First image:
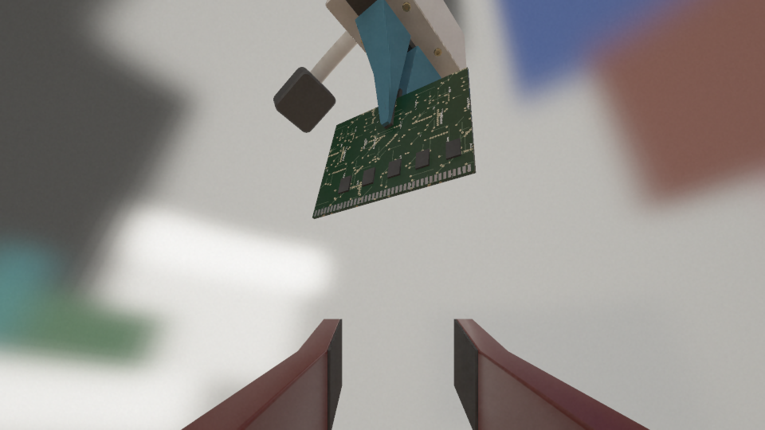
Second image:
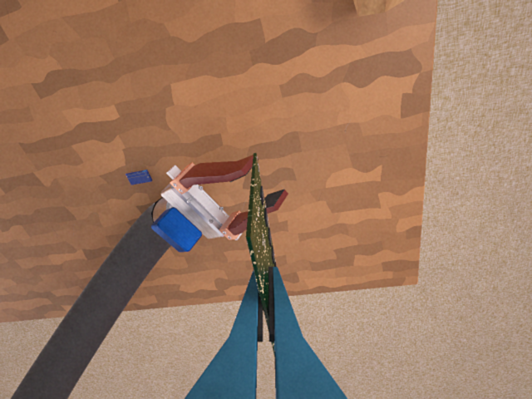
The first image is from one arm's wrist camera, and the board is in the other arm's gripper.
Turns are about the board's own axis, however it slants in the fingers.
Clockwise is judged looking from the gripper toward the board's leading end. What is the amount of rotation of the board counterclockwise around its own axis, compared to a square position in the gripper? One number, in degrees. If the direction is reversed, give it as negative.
8

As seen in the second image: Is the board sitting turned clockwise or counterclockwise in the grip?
Counterclockwise

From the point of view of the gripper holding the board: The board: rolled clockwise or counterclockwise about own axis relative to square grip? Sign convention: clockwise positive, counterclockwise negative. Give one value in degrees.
-8

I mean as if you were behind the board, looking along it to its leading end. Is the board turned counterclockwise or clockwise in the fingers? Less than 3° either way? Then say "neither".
Counterclockwise
